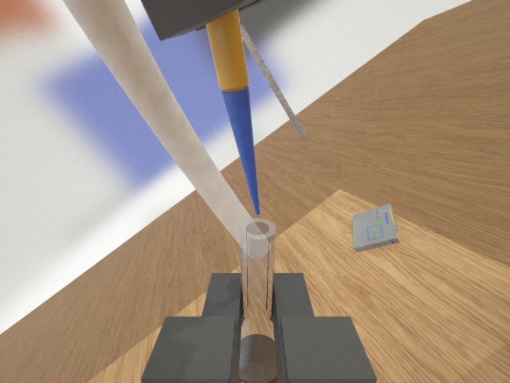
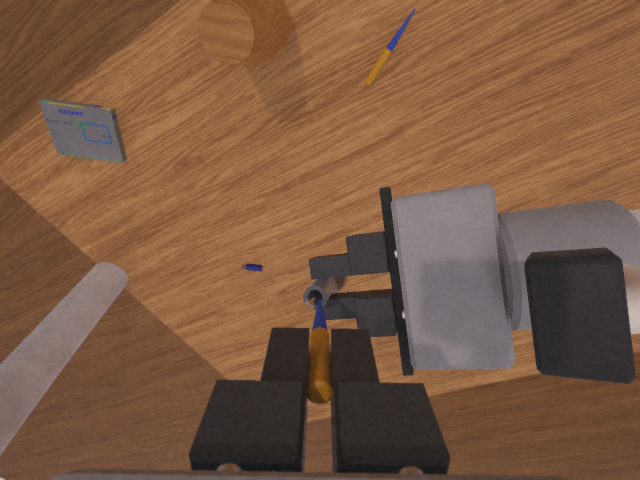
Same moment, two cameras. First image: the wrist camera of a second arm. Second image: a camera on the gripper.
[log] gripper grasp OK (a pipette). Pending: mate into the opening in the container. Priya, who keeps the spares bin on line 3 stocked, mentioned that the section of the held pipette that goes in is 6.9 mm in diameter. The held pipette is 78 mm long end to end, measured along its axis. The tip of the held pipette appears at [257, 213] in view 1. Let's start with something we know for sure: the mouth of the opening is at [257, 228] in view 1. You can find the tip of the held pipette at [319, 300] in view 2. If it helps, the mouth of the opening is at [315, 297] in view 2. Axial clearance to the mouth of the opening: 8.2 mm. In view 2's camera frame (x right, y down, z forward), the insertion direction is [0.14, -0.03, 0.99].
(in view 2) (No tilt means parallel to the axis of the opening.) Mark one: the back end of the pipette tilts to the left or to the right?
right

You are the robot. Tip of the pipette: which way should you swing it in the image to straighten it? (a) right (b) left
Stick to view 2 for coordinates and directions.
a

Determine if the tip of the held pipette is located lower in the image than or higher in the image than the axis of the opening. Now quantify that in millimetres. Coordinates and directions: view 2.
Higher, 0.4 mm

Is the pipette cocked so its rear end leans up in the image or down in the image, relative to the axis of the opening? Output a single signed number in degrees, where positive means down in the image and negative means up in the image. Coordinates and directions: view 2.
+8

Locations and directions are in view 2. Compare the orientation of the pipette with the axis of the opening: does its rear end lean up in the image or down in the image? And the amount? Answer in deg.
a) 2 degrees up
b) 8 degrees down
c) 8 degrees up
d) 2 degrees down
b
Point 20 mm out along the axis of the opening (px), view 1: [258, 176]
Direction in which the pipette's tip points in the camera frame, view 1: [0.15, 0.82, 0.55]
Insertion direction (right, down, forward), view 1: [0.00, 0.89, 0.45]
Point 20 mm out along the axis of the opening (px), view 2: [308, 306]
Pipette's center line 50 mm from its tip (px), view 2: [319, 347]
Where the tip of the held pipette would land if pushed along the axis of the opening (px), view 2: [322, 297]
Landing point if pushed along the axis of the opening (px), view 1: [257, 234]
